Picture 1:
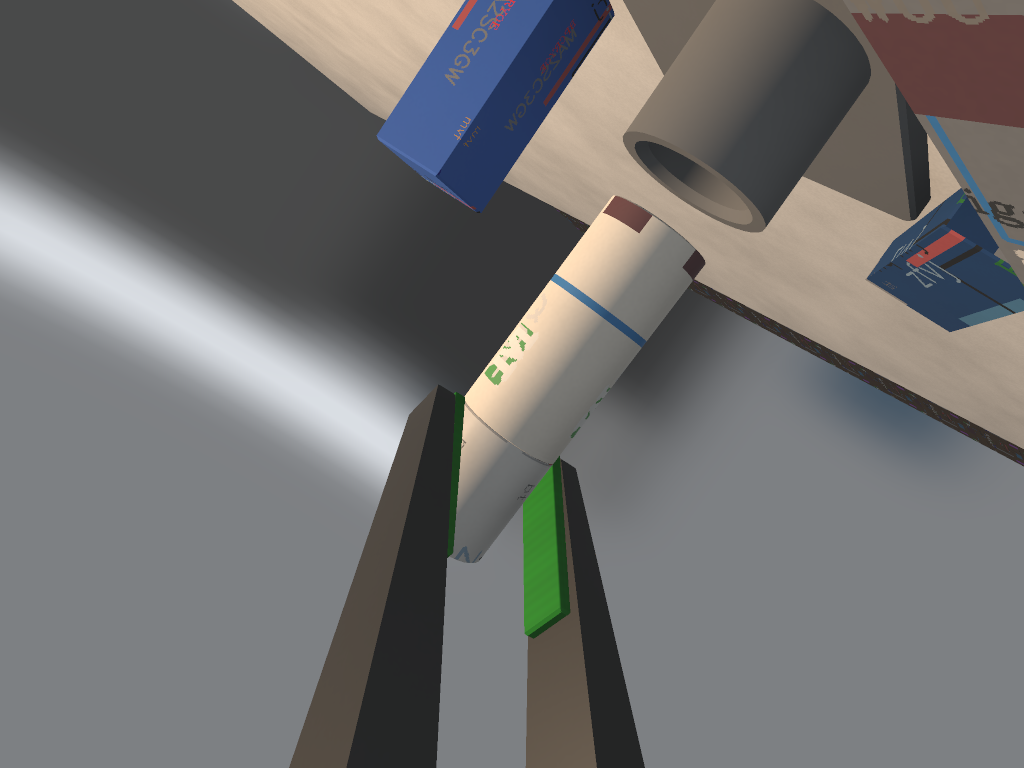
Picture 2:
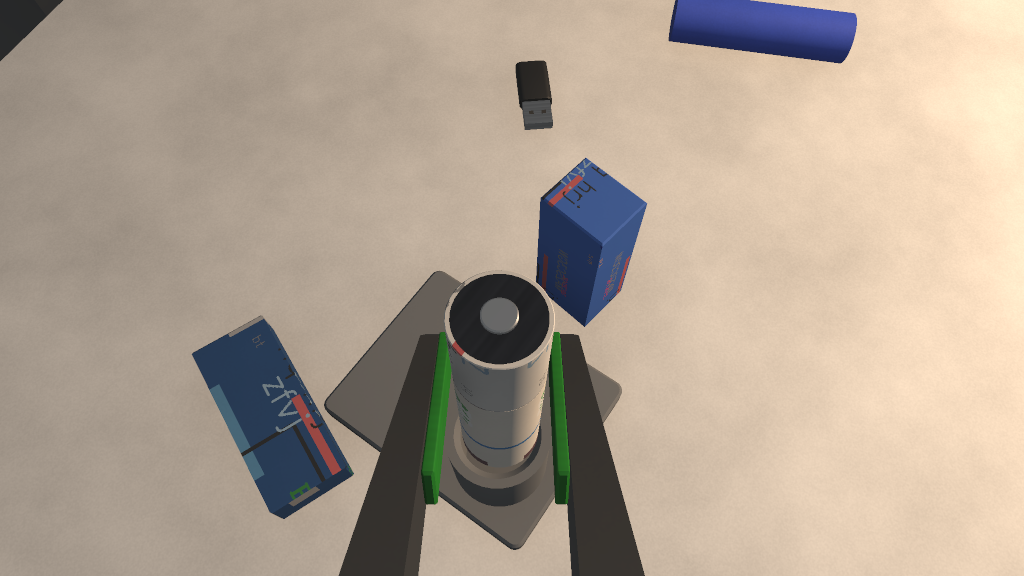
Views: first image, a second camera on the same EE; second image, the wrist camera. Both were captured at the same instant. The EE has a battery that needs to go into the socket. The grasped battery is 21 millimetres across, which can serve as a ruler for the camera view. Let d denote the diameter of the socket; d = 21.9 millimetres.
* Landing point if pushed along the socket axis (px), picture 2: (500, 439)
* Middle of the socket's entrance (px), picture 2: (497, 434)
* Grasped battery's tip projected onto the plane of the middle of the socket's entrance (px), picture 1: (693, 181)
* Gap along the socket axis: 0.0104 m
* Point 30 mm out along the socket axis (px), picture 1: (598, 318)
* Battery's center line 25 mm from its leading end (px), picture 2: (499, 399)
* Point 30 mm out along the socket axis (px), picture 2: (494, 403)
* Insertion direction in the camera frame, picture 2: [0.00, 0.44, 0.90]

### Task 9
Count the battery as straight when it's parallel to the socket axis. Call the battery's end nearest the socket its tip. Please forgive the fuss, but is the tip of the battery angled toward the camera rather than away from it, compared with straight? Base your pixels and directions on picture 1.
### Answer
Yes

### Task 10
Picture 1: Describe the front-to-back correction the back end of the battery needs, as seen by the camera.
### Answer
Leaning toward the camera
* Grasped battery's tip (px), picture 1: (659, 229)
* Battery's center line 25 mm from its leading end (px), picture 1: (576, 339)
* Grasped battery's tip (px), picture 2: (500, 430)

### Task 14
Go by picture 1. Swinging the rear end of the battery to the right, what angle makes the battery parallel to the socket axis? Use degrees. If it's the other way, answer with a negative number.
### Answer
2

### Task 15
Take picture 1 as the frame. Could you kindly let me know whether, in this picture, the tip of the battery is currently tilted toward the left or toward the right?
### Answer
The tip is tilted toward the right.
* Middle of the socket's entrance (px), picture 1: (692, 183)

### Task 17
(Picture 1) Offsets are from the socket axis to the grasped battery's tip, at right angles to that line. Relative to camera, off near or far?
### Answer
Near
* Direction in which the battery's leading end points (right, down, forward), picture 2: [-0.02, 0.48, 0.88]

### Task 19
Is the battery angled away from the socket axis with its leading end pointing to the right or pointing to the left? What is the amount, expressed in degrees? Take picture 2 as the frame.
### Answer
Left, 1 degree
